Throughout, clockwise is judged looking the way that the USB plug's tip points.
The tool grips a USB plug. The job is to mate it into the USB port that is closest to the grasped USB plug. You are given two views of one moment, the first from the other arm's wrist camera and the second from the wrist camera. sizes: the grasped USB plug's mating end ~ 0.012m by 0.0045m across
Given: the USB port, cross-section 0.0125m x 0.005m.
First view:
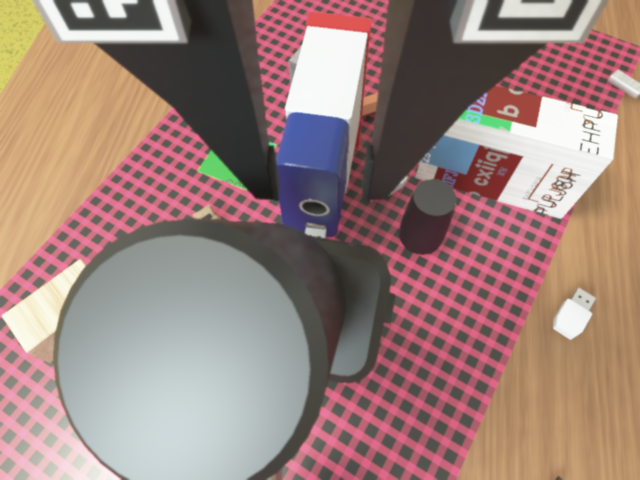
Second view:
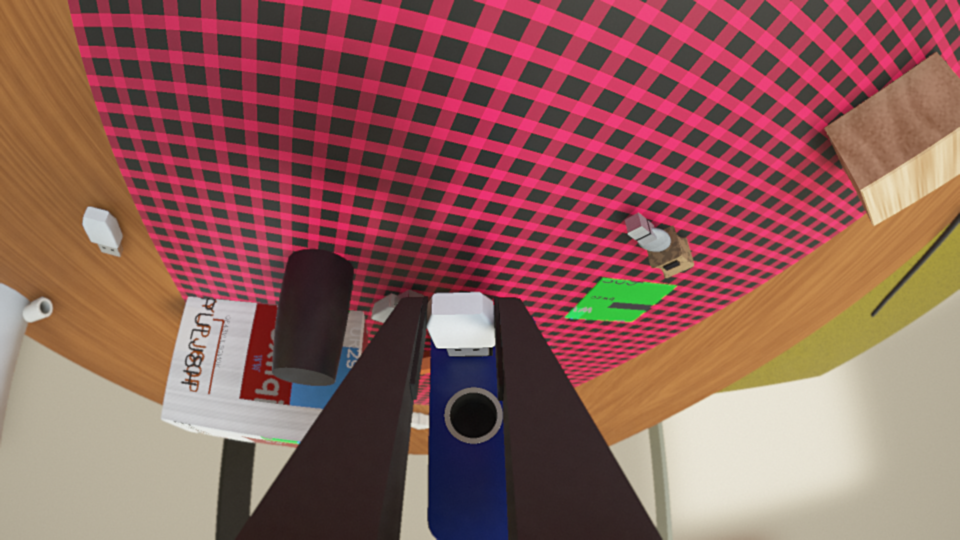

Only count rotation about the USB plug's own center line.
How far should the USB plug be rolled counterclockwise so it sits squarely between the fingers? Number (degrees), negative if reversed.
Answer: 0.0
